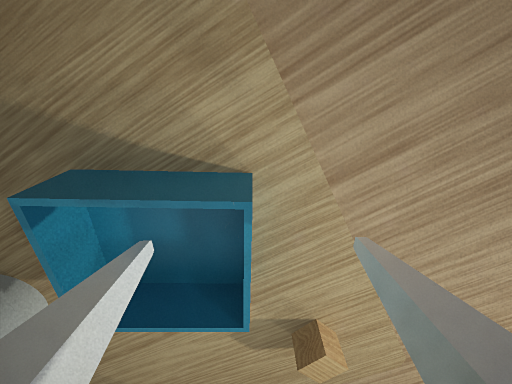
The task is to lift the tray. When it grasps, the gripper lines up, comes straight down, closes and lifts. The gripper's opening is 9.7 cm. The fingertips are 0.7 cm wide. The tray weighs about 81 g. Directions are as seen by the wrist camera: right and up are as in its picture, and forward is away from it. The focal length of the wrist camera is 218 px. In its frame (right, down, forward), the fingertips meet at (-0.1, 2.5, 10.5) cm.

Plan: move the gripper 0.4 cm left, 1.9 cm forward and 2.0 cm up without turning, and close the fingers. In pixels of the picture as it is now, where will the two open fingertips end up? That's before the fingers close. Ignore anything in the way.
(161, 202) and (332, 199)

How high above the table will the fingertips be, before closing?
1.9 cm

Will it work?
Yes.

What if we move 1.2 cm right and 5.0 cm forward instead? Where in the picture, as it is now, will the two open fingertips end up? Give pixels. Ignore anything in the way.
(203, 228) and (339, 225)

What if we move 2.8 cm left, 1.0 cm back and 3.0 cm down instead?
(76, 322) and (301, 317)

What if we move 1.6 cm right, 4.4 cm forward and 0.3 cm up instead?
(206, 225) and (348, 223)
